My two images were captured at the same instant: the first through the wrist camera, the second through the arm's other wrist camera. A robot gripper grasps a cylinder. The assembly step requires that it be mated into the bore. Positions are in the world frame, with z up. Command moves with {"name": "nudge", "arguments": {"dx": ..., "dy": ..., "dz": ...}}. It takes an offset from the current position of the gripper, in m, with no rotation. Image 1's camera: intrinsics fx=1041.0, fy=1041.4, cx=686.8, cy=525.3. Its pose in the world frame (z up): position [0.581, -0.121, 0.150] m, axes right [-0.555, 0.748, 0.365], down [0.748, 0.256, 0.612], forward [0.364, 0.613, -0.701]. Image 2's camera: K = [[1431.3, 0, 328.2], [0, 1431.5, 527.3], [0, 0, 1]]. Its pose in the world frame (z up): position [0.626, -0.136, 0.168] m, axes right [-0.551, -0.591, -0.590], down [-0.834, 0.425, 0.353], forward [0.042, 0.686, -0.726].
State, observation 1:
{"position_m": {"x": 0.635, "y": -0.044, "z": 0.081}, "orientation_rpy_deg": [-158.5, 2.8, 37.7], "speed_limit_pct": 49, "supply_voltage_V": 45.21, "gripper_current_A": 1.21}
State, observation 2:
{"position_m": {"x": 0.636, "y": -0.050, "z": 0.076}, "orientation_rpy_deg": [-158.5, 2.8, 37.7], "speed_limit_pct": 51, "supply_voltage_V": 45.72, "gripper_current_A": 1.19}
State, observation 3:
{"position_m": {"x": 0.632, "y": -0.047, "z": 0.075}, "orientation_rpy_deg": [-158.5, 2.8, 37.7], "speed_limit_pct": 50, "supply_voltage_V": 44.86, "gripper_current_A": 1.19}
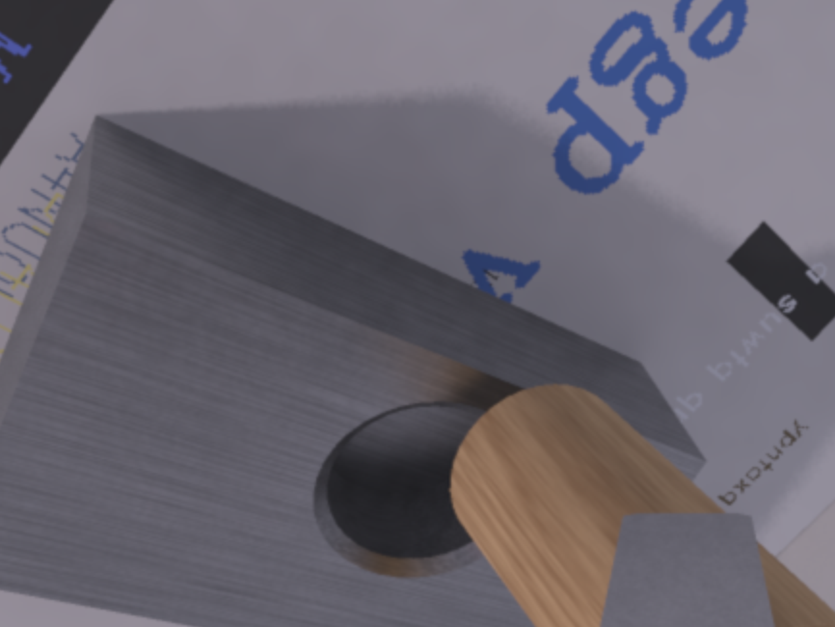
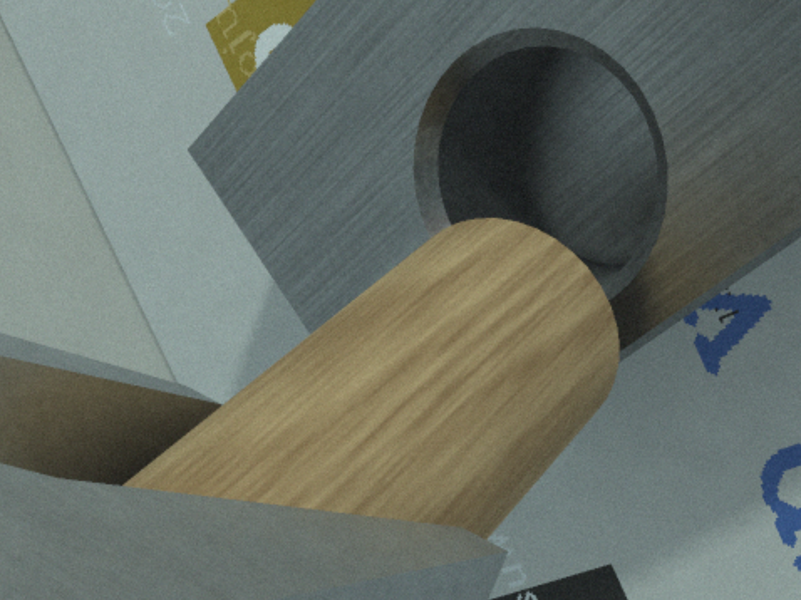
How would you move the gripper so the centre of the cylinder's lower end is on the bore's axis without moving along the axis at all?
{"name": "nudge", "arguments": {"dx": 0.012, "dy": -0.011, "dz": 0.000}}
